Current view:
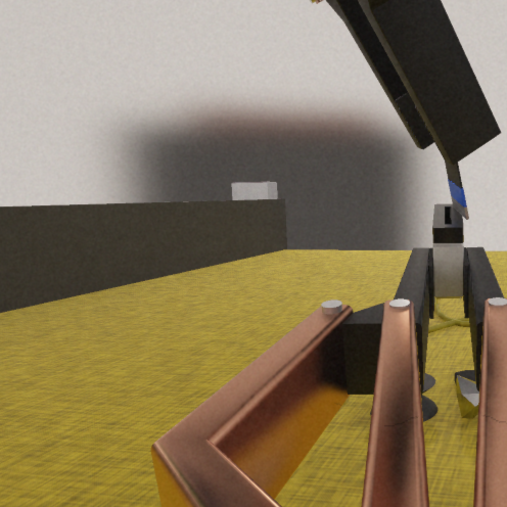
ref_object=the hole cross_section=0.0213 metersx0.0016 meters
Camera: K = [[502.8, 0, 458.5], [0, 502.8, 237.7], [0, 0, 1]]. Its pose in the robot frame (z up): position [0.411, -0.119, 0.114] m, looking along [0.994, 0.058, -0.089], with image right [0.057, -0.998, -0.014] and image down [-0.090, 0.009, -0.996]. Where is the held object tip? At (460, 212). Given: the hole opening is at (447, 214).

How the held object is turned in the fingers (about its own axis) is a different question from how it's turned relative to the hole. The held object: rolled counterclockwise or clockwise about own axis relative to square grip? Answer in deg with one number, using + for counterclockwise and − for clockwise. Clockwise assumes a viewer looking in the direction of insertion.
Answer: -9
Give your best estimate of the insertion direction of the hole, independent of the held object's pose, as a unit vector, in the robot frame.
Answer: [0.22, 0.02, -0.97]
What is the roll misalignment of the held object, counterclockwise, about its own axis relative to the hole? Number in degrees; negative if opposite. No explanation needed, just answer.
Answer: 11
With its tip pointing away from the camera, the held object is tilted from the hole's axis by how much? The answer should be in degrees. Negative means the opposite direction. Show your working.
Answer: If it were straight, the held object would be seen about 75° from end-on
It's seen about 76° from end-on
Its back end leans 76 - 75 = 1° away from the camera, so its tip points toward the camera
=> -1
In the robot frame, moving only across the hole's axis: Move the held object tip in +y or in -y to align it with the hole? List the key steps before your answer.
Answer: Move right ≈ -4.2 mm, along [0.07, -1.00, -0.01]
Move away from the camera ≈ 0.1 mm, along [0.97, 0.06, 0.22]
y: -4.2 × -1.0 + 0.1 × 0.06 = 4.2 mm
=> +y
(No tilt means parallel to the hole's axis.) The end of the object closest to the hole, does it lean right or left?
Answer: It leans right.
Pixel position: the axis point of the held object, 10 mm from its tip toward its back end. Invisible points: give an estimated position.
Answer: (455, 183)
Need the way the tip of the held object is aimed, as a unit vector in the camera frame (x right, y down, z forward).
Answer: [0.19, 0.94, 0.29]
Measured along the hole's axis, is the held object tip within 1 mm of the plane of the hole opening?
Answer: yes
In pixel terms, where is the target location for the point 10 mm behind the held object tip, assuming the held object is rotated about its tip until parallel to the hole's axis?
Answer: (460, 182)
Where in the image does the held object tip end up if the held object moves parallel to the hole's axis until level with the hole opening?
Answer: (460, 214)
